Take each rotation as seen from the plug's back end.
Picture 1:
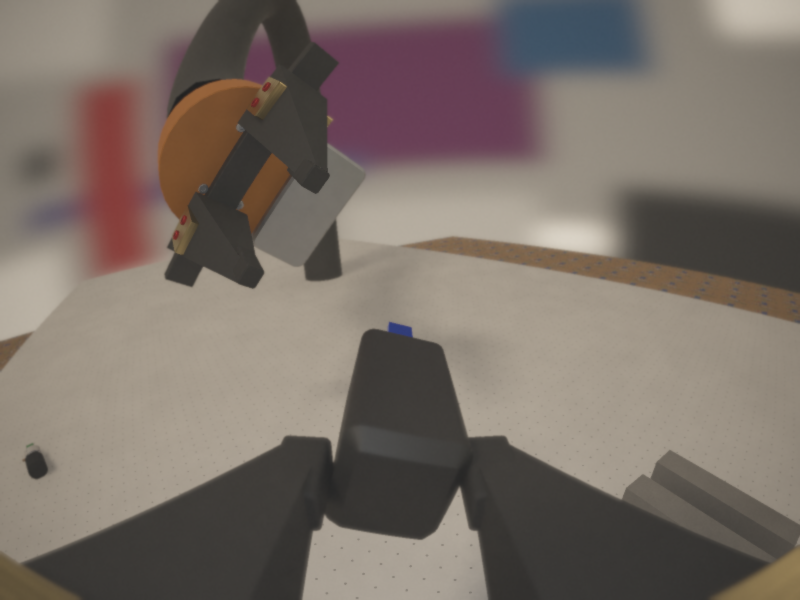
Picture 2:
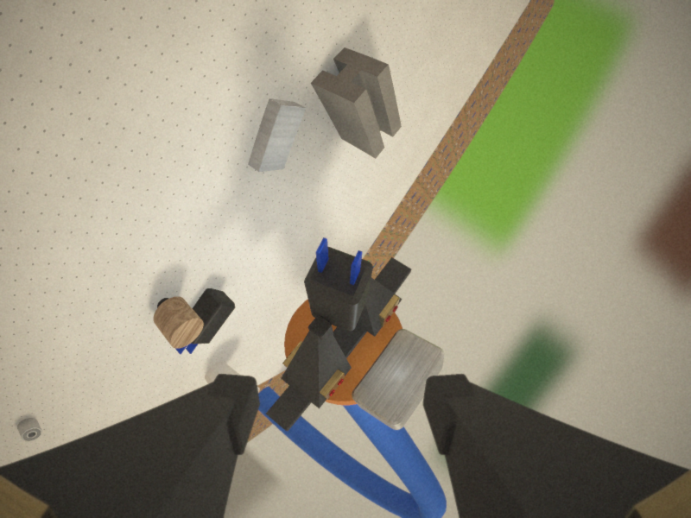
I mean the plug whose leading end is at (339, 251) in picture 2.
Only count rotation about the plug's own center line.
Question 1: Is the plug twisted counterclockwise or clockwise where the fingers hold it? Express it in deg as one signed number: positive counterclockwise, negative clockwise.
-14.5
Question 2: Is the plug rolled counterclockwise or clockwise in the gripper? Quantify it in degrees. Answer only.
14.5° clockwise
